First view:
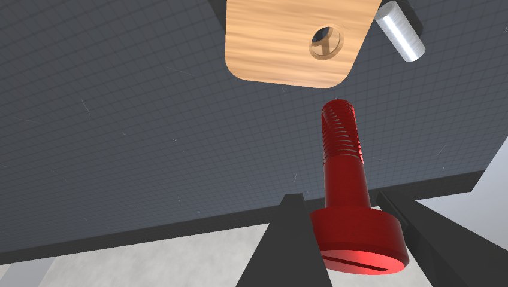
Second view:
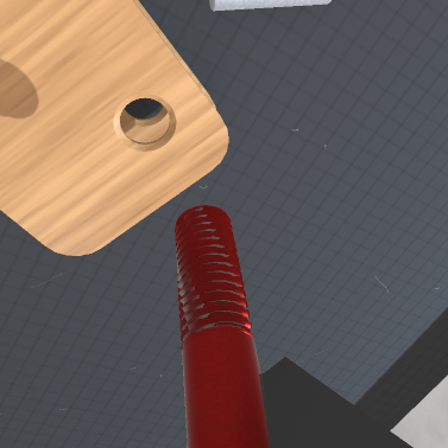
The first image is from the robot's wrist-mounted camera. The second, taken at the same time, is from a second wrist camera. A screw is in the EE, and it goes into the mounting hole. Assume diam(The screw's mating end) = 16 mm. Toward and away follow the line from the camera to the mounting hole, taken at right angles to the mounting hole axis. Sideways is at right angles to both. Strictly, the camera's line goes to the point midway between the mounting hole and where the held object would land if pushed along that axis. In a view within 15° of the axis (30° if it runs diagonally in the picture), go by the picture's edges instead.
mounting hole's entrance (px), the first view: [326, 42]
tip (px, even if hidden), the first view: [337, 110]
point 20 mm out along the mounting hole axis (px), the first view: [335, 56]
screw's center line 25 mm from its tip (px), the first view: [341, 147]
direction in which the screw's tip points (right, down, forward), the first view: [0.17, -0.76, 0.63]
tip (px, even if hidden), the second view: [202, 224]
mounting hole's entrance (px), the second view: [145, 123]
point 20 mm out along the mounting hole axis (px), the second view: [147, 148]
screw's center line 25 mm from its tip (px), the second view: [212, 303]
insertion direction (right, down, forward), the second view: [-0.17, -0.45, 0.88]
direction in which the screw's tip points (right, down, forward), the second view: [-0.11, -0.62, 0.77]
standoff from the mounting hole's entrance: 40.5 mm
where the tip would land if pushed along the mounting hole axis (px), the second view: [185, 159]
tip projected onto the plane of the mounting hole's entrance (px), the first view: [319, 74]

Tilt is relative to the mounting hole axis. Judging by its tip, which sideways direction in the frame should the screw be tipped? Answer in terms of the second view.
Left

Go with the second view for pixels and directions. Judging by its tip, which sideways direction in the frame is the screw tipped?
Right

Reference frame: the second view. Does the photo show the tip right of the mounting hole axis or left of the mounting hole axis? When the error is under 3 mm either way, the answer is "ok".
right

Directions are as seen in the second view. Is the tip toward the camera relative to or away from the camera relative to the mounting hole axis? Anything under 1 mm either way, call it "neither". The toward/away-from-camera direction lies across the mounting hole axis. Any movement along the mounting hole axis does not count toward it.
away

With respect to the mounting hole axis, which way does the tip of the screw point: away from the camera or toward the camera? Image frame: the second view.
toward

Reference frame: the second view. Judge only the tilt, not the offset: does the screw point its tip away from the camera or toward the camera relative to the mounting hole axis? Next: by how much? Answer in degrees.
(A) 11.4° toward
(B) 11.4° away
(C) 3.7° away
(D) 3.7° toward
A
